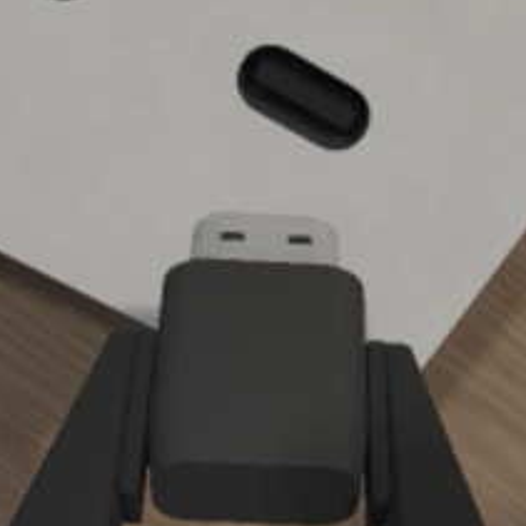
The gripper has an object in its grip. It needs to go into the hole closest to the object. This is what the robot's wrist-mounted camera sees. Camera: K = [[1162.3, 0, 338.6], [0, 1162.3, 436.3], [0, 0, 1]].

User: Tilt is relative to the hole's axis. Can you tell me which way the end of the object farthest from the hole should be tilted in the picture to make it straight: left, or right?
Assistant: Left
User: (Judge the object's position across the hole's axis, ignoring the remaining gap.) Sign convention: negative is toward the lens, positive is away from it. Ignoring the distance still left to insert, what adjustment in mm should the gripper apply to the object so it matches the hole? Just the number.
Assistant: -7.2
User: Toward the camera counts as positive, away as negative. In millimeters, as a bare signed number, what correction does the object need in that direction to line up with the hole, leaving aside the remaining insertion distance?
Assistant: 7.2
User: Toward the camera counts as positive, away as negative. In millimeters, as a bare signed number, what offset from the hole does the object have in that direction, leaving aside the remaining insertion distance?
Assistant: -7.2
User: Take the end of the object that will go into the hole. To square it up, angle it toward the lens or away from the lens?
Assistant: Away from the lens
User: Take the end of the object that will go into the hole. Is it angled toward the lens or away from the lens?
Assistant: Toward the lens
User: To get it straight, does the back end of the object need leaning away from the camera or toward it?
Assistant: Toward the camera
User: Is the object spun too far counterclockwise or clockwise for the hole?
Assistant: Counterclockwise
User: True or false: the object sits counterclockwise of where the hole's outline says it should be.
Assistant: True.
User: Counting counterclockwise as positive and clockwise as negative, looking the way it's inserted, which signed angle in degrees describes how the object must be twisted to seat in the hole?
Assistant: -23°
